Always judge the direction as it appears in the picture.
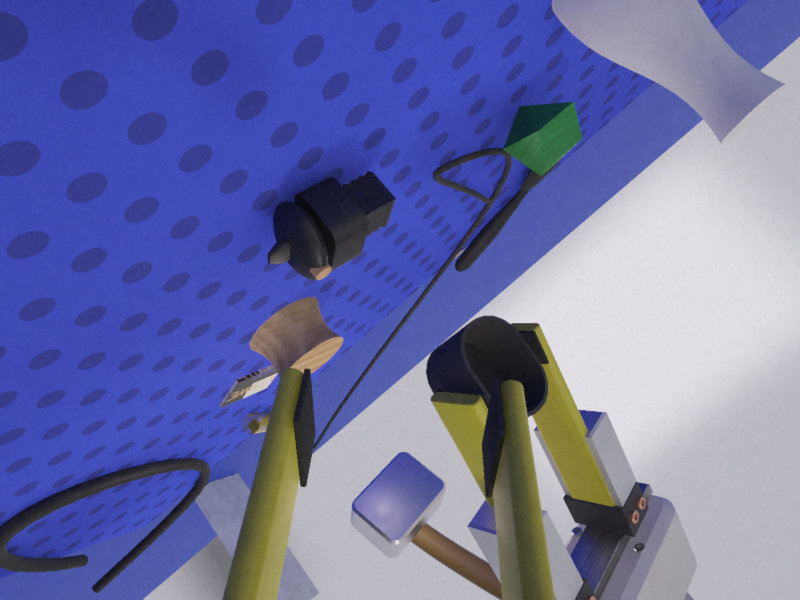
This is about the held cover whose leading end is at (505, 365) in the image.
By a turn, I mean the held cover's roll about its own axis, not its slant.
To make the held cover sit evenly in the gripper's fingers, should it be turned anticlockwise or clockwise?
anticlockwise

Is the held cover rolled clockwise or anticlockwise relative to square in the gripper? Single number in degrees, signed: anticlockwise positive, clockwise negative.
-13
